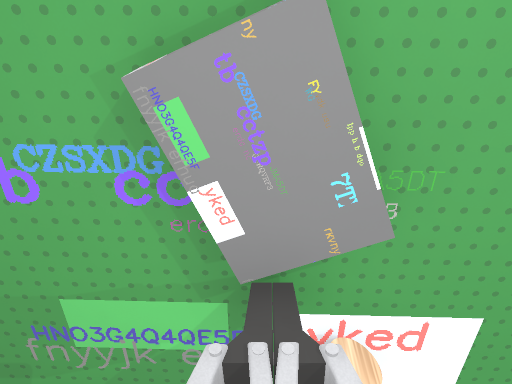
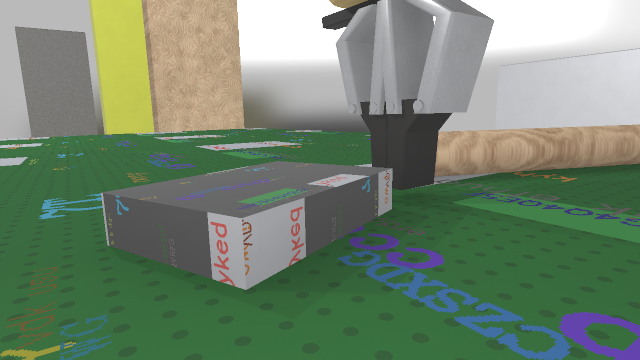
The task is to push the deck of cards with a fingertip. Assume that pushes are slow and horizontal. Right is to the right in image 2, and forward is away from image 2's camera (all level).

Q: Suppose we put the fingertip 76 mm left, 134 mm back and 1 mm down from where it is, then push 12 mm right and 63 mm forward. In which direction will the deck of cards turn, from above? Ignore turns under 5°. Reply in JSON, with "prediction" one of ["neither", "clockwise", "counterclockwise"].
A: {"prediction": "neither"}
